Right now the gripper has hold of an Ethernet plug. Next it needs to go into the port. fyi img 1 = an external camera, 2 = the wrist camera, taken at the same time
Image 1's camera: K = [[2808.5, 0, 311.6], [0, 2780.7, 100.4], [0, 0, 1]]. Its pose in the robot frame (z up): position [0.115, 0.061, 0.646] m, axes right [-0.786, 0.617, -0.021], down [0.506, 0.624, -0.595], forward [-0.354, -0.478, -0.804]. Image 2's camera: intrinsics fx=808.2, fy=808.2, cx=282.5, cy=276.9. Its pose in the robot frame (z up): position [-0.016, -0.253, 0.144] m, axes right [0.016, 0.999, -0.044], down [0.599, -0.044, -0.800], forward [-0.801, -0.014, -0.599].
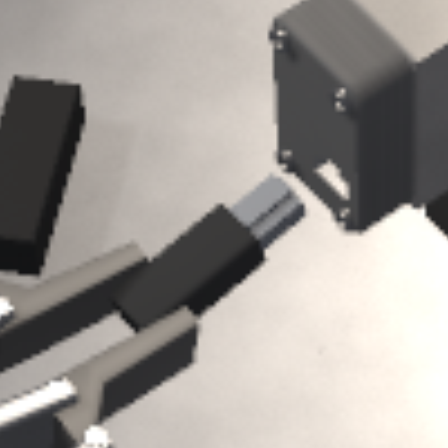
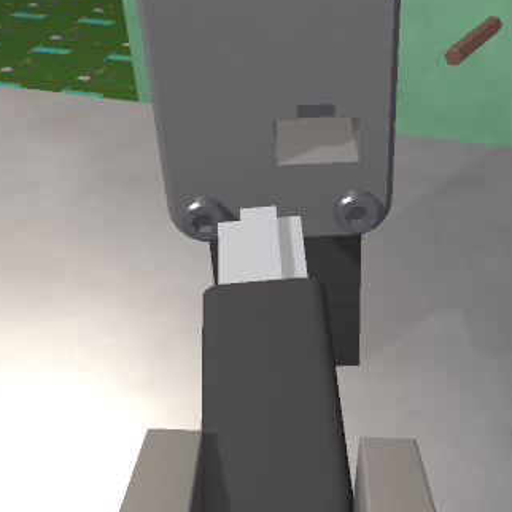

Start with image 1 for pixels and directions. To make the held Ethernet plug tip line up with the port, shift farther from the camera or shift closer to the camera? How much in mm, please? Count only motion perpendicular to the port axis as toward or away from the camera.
Closer, 14 mm
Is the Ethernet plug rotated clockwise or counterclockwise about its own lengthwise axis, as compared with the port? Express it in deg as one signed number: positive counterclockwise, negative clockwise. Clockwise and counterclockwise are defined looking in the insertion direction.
1
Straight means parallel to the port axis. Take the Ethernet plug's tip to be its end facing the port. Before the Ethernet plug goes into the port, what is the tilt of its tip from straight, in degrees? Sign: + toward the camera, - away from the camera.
+7°
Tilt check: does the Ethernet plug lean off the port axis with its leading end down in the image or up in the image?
Up
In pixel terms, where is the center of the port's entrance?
[331, 176]
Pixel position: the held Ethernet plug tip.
[289, 193]
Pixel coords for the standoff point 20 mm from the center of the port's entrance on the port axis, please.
[265, 219]
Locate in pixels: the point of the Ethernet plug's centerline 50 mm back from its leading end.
[134, 322]
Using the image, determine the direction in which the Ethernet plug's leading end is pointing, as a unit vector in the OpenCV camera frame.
[0.75, -0.62, 0.24]
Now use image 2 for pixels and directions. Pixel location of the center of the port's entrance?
[317, 141]
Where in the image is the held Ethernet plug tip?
[260, 235]
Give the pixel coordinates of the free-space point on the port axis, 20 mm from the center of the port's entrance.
[325, 217]
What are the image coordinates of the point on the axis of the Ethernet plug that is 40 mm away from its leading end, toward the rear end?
[277, 483]
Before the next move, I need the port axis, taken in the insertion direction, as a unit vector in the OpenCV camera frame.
[-0.02, -0.60, 0.80]
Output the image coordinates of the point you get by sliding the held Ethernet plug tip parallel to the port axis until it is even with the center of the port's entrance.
[261, 211]
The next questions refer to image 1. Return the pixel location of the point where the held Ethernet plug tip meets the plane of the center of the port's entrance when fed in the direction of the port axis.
[310, 180]
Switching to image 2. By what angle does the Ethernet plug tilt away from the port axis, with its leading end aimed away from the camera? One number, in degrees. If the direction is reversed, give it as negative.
-9
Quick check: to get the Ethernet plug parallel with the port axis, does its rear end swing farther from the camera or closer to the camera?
Closer
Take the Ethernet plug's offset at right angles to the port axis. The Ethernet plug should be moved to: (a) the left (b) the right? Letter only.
b
